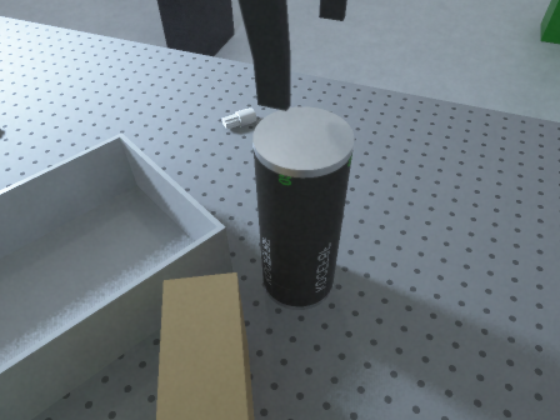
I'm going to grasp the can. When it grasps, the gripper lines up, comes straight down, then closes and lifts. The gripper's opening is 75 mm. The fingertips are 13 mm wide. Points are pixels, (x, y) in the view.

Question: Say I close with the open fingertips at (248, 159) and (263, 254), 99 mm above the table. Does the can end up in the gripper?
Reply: No.
